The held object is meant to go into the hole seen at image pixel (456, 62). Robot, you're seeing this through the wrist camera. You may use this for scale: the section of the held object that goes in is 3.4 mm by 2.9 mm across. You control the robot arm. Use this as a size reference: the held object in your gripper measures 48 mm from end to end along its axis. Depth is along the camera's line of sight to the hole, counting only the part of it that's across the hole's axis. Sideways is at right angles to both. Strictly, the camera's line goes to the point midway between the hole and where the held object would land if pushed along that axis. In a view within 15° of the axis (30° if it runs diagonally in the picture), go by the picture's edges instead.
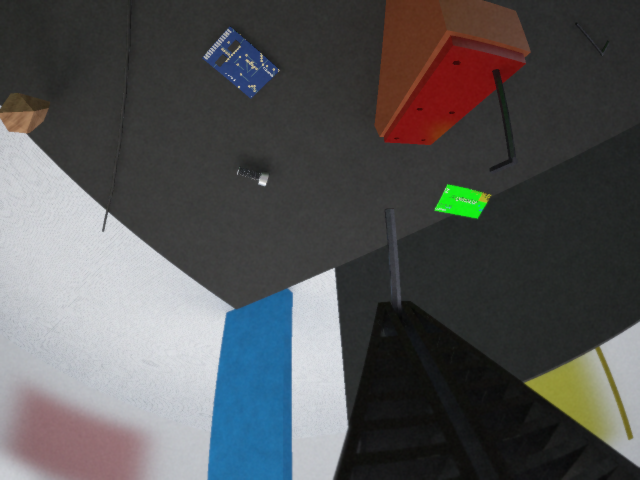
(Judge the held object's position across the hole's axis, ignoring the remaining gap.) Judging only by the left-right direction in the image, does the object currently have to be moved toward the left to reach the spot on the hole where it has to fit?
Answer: No
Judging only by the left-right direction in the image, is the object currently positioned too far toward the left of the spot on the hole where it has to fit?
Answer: Yes
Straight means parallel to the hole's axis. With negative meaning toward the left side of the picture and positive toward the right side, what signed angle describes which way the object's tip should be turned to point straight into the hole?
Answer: +3°
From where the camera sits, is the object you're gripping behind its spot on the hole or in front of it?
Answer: In front
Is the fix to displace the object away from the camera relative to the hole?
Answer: Yes
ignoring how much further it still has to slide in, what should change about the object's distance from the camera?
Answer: make it farther
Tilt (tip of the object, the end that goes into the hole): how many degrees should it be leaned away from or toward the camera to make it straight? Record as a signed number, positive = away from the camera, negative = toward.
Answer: 3°
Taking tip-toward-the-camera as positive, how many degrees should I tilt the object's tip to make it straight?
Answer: -3 degrees
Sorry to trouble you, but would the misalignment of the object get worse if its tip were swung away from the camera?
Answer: No
